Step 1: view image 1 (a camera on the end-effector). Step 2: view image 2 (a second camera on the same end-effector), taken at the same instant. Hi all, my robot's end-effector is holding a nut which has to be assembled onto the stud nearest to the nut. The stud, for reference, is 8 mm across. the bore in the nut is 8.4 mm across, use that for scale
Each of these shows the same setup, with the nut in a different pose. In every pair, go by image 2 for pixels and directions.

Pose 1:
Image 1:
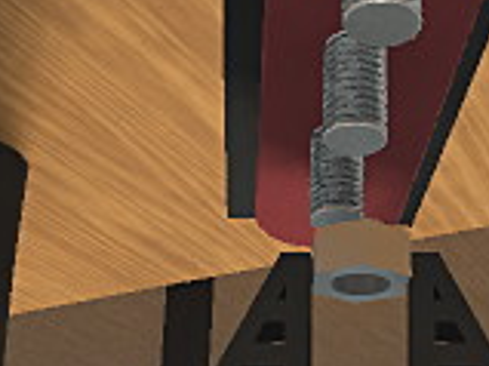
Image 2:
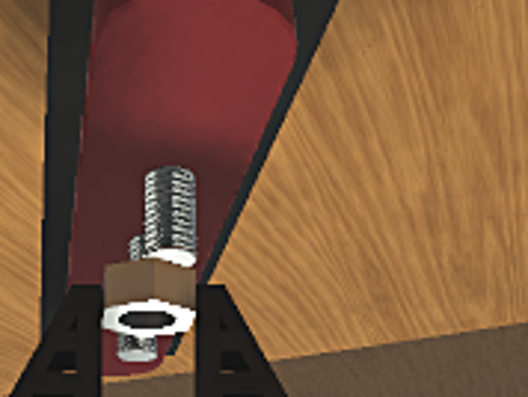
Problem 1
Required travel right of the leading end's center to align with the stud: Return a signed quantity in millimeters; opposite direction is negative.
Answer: +3.4

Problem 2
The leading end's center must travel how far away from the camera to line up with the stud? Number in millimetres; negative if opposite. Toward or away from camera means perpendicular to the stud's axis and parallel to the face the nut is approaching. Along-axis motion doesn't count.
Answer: +0.1

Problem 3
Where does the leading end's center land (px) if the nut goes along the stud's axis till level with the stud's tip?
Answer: [147, 259]

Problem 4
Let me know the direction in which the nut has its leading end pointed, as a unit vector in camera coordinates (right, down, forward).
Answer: [0.00, -0.93, 0.37]

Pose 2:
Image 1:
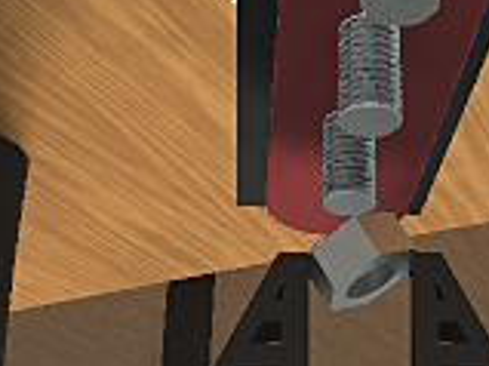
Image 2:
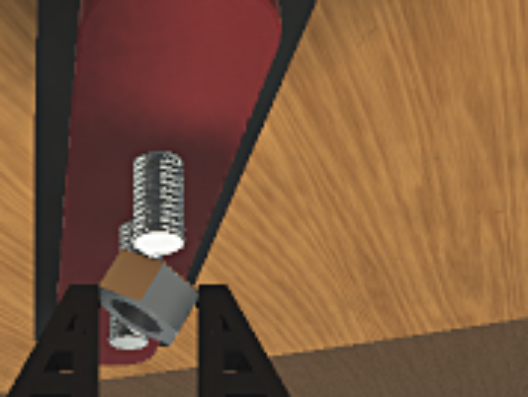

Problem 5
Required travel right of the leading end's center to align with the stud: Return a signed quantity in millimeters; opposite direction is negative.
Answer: 0.0

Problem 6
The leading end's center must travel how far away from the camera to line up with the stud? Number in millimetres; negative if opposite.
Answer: 0.0

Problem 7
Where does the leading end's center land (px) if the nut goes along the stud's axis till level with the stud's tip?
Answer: [158, 243]

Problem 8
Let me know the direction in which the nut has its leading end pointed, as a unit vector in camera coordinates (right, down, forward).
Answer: [0.50, -0.82, 0.29]

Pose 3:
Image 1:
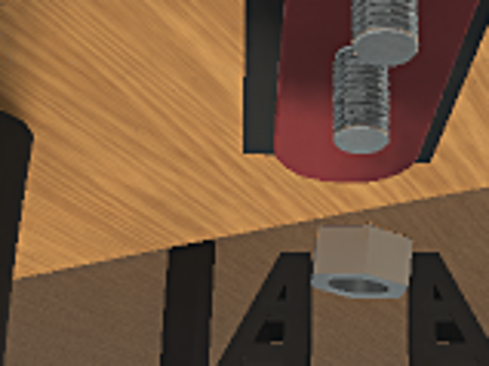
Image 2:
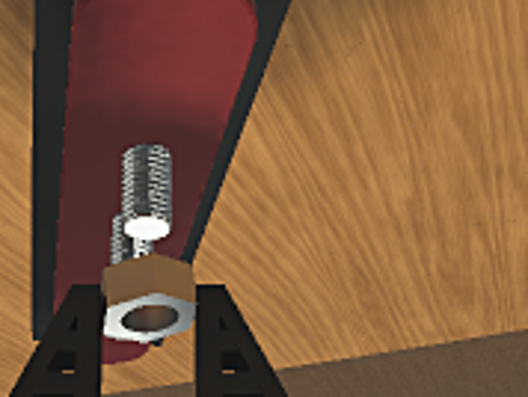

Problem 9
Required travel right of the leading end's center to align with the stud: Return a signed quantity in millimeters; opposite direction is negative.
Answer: +0.3

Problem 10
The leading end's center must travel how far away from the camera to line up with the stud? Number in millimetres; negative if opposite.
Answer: +6.5

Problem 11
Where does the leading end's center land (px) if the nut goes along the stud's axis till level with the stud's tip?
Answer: [145, 208]

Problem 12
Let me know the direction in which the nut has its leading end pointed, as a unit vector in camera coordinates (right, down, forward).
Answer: [-0.11, -0.87, 0.47]

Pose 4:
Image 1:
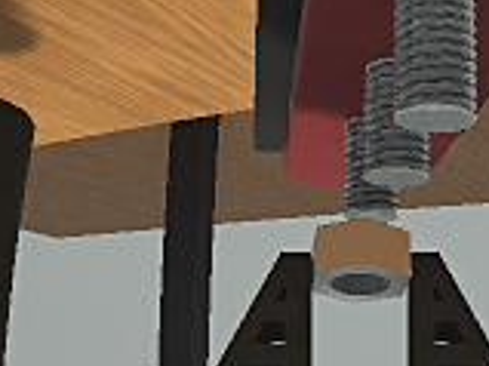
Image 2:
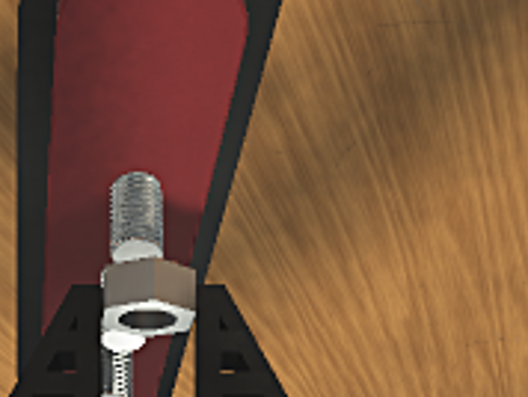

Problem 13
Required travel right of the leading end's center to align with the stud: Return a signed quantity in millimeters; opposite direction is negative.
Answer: -1.5

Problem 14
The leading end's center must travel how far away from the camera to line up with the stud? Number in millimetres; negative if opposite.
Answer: -0.8

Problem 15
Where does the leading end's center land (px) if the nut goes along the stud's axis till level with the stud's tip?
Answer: [147, 259]

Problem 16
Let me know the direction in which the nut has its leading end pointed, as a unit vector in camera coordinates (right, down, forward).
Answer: [0.00, -0.93, 0.37]
